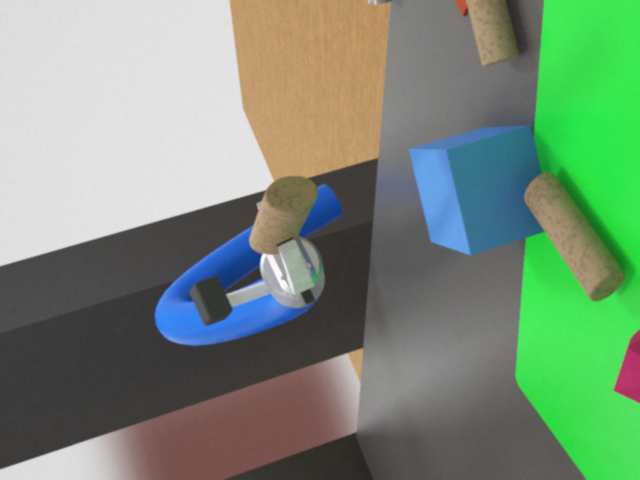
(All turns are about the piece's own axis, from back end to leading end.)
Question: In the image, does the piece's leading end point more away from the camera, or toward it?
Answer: toward

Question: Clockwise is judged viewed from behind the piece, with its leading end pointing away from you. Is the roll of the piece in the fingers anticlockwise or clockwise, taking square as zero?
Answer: anticlockwise

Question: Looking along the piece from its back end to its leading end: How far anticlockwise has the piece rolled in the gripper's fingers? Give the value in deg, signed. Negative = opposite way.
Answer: +10
